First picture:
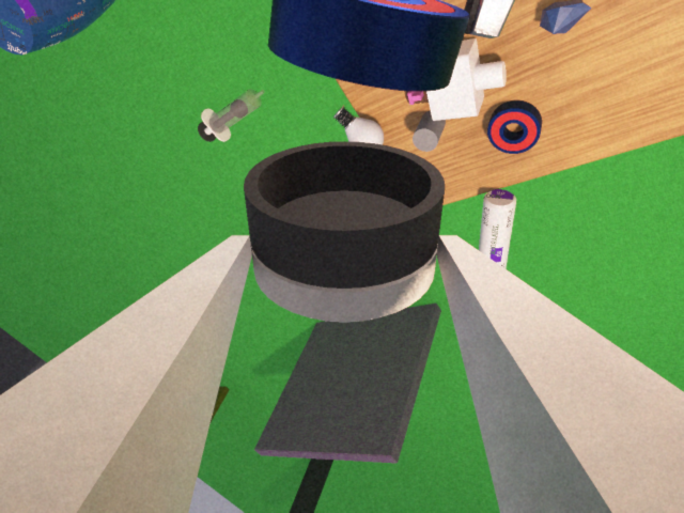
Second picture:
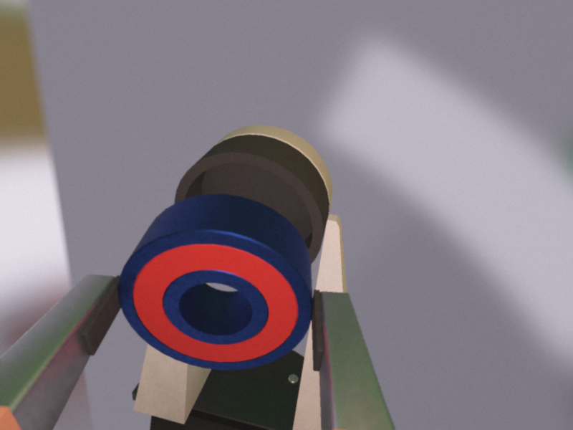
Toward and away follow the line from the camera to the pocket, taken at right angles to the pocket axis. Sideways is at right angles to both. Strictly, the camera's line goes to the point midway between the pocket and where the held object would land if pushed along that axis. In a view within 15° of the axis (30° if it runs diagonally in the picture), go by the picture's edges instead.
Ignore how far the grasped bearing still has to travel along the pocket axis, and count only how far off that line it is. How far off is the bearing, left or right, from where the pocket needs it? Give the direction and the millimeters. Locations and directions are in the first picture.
3.2 mm right
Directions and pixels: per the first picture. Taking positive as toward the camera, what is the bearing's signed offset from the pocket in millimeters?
-5.0 mm
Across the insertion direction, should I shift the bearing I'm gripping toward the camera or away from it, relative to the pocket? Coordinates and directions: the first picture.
I should shift it toward the camera.
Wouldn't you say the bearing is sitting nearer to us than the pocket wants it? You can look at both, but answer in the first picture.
No
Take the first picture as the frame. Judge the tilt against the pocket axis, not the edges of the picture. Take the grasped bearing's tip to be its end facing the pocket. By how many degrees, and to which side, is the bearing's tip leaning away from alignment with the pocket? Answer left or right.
11 degrees, left
